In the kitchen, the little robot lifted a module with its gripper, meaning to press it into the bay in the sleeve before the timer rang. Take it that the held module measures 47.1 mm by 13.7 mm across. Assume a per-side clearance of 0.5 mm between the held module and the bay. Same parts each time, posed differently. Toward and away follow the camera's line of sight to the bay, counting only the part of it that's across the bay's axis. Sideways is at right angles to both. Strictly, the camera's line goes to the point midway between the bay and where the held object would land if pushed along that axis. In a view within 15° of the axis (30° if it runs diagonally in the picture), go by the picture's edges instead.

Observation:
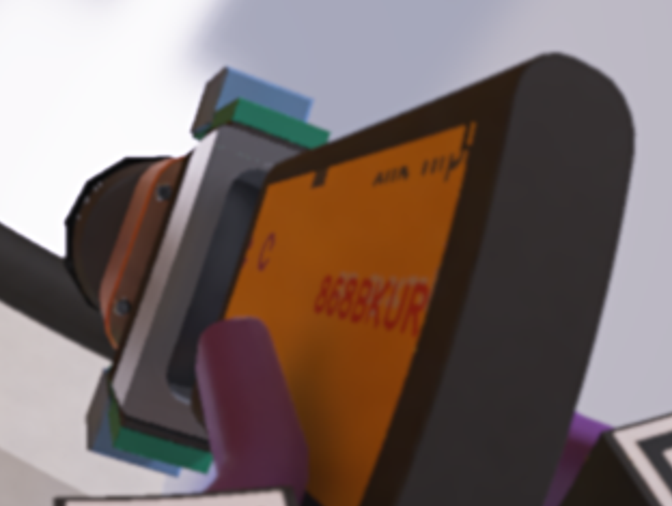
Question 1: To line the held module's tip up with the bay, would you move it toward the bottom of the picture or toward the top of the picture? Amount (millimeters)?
0.2 mm up

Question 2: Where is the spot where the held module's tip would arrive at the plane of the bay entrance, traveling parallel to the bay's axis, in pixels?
(234, 290)

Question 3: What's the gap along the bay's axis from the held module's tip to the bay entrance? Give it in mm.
Hard to tell when looking along the axis: about 15 to 30 mm. A look from the side would help.

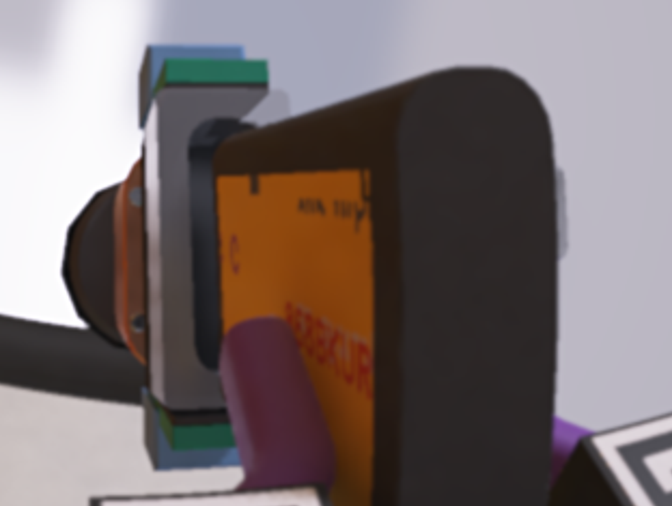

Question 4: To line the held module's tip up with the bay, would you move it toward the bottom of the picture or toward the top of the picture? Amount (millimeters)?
7.3 mm up

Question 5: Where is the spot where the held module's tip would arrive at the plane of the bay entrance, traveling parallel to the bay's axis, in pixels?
(239, 283)

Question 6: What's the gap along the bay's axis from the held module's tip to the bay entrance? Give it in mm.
Hard to tell when looking along the axis: about 7 to 22 mm. A look from the side would help.

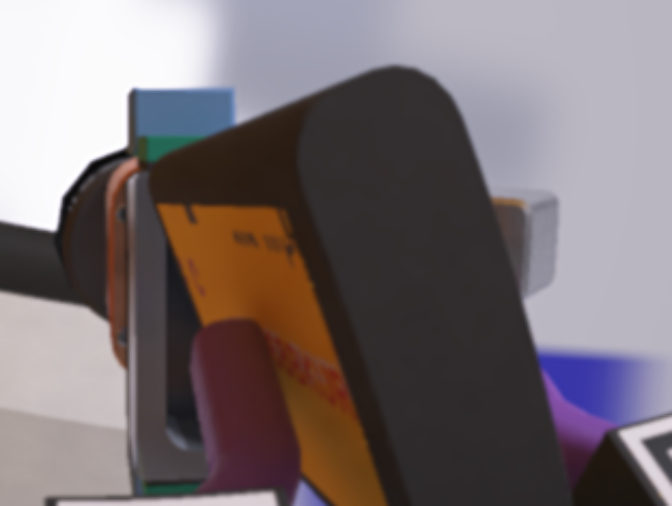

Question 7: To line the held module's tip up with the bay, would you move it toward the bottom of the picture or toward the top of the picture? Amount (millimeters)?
10.8 mm down

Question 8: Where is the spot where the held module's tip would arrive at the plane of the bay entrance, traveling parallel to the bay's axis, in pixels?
(211, 273)

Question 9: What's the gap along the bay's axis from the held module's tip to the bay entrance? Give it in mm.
Hard to tell when looking along the axis: about 10 to 25 mm. A look from the side would help.

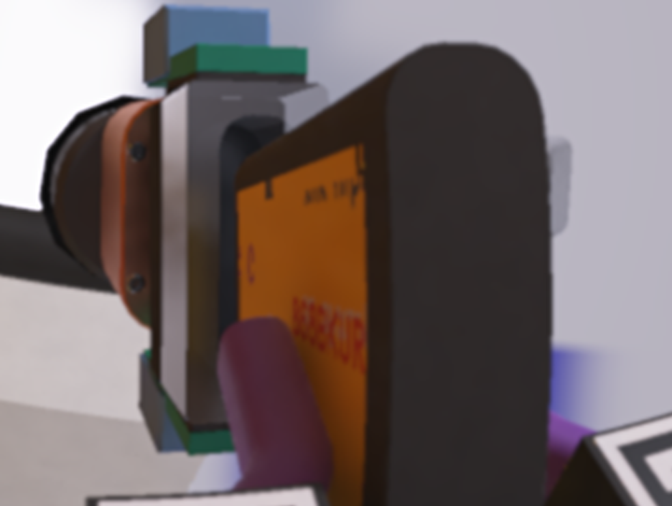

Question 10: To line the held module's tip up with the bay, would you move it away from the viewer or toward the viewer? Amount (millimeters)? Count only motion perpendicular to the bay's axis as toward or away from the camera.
2.6 mm toward

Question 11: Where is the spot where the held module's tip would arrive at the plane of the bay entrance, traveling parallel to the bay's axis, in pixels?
(262, 289)

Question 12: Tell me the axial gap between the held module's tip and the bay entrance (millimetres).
7.3

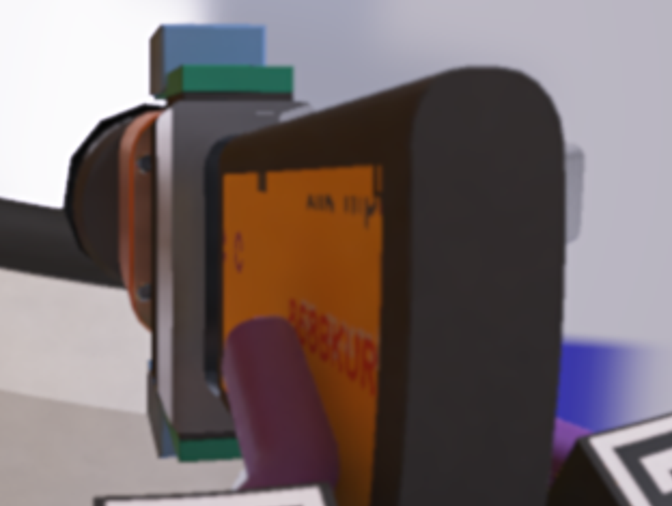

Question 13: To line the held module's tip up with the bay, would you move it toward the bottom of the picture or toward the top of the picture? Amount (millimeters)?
0.0 mm

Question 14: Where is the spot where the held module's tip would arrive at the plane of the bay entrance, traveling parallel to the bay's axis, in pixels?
(245, 269)

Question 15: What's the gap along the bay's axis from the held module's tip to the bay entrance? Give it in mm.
Hard to tell when looking along the axis: about 3 to 17 mm. A look from the side would help.

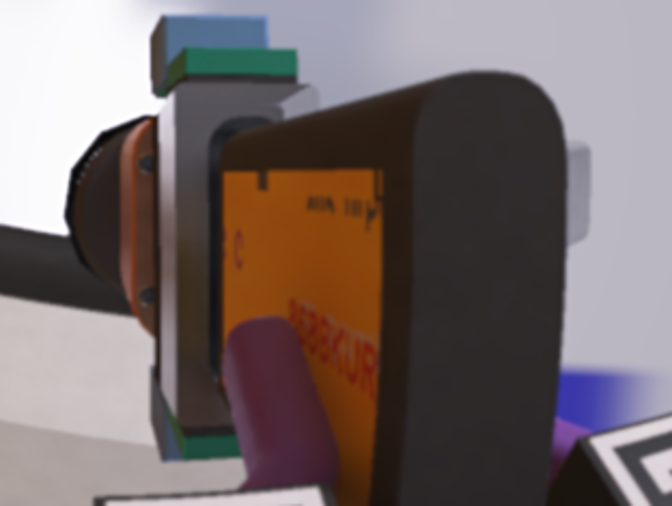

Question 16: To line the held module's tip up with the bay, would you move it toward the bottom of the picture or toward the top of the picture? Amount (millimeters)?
2.7 mm up

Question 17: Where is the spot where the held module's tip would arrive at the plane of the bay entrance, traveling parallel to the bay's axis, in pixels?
(250, 271)

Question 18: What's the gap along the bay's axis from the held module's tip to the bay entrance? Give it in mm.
Hard to tell when looking along the axis: about 0 to 13 mm. A look from the side would help.

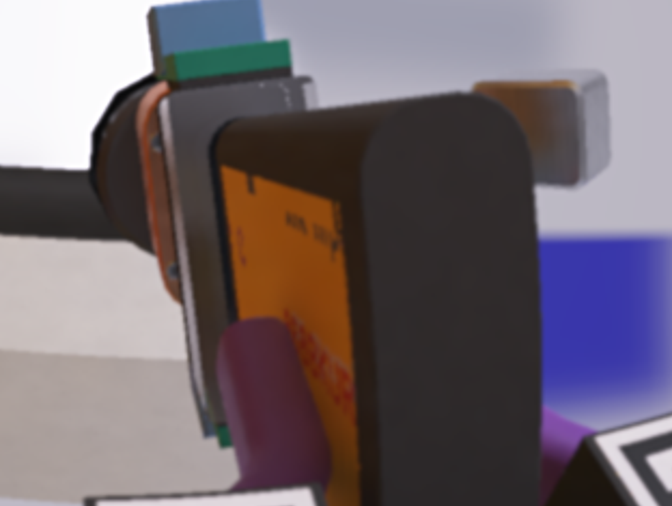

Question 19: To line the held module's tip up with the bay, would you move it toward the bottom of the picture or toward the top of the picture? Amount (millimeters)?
0.3 mm down

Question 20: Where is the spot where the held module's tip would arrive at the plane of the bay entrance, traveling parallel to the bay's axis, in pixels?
(262, 252)

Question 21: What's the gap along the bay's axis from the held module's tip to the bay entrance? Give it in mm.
Hard to tell when looking along the axis: about 0 to 14 mm. A look from the side would help.
